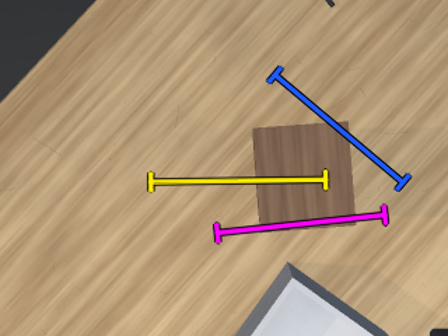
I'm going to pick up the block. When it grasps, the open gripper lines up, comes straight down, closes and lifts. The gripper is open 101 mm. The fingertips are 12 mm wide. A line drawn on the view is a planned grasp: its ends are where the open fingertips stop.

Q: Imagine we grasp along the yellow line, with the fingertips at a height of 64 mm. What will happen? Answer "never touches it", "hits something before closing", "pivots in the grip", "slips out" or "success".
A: hits something before closing
